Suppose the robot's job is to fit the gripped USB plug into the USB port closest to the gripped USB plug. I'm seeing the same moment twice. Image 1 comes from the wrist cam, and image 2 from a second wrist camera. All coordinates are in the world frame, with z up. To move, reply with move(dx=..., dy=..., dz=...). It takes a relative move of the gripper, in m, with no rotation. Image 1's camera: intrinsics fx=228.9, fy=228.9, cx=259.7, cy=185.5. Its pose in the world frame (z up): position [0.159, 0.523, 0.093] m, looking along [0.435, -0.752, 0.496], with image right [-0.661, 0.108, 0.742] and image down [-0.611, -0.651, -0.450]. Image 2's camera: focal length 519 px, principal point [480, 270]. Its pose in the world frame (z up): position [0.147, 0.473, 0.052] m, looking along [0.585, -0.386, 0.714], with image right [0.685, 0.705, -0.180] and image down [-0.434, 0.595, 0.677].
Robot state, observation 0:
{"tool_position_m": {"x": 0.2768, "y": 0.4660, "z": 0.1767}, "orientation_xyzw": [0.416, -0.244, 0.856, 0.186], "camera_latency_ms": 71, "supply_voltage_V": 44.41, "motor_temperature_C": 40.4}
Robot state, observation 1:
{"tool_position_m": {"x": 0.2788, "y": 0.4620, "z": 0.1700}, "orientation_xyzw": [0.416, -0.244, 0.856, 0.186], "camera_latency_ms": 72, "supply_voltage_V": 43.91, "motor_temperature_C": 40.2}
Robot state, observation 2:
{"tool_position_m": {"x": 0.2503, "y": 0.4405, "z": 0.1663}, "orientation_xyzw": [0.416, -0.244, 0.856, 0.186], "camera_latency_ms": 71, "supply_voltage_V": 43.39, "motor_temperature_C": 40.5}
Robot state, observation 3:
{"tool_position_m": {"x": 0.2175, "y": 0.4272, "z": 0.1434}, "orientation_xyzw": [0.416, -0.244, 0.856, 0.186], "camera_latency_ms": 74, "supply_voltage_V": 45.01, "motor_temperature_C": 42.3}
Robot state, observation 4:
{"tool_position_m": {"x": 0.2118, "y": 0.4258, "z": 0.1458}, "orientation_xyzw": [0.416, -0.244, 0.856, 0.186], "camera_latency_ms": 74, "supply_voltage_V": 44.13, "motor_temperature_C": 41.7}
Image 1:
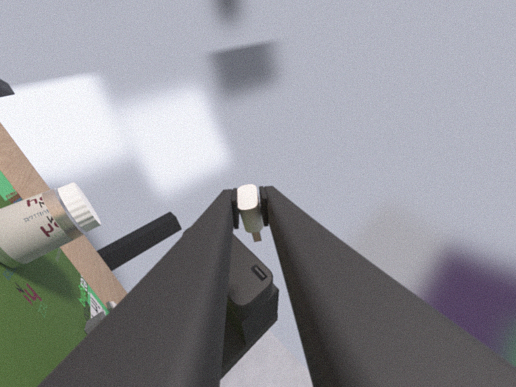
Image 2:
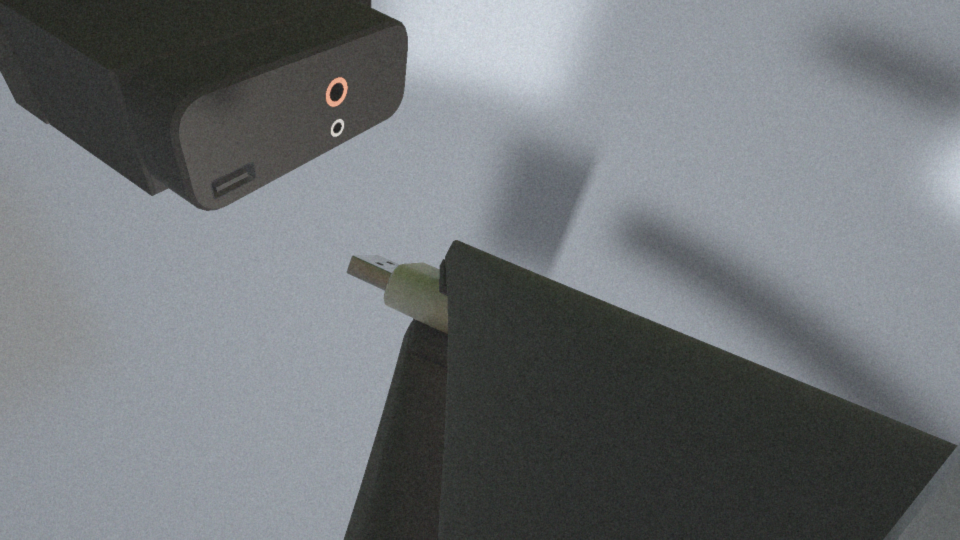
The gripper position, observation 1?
{"x": 0.2788, "y": 0.4620, "z": 0.1700}
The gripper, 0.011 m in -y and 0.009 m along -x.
move(dx=-0.0090, dy=-0.0110, dz=0.0000)
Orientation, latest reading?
[0.416, -0.244, 0.856, 0.186]
